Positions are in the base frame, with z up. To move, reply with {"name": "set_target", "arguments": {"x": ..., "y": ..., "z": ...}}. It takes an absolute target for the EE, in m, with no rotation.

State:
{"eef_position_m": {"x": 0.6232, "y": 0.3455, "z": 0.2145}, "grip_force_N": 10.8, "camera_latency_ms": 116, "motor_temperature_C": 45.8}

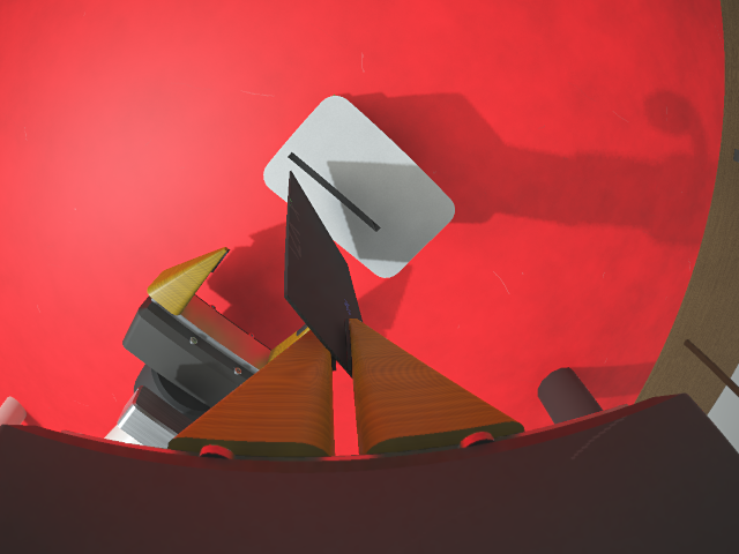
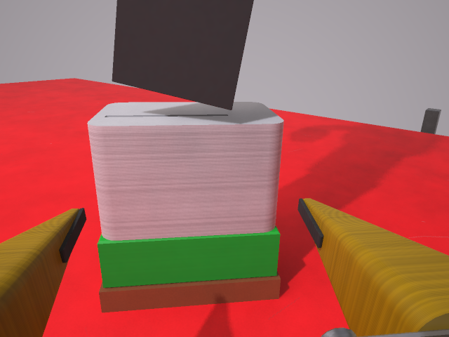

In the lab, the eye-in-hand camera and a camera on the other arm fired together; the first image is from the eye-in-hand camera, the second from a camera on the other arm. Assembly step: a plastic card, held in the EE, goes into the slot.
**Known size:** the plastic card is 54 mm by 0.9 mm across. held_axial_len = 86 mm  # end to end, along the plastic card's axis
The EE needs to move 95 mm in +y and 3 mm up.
{"name": "set_target", "arguments": {"x": 0.6232, "y": 0.4405, "z": 0.2175}}
